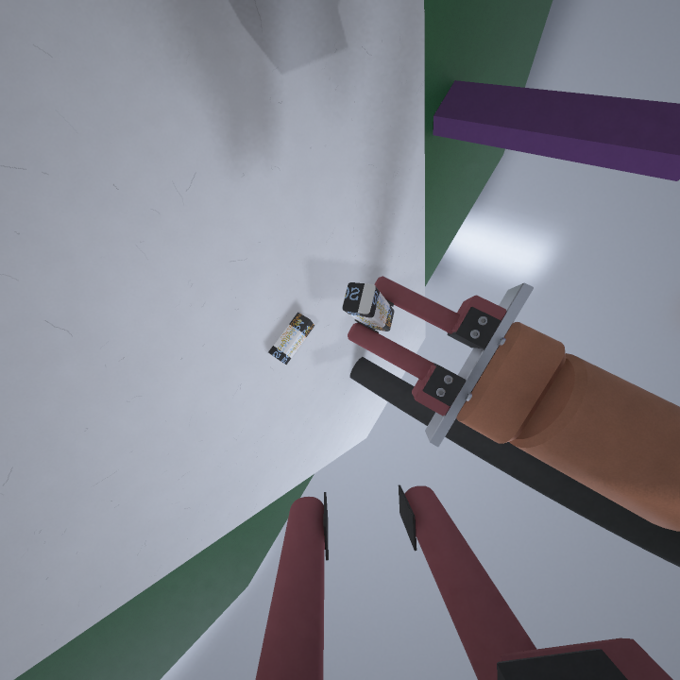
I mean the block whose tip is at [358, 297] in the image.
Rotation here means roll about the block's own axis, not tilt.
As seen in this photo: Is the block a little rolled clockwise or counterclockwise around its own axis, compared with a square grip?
counterclockwise
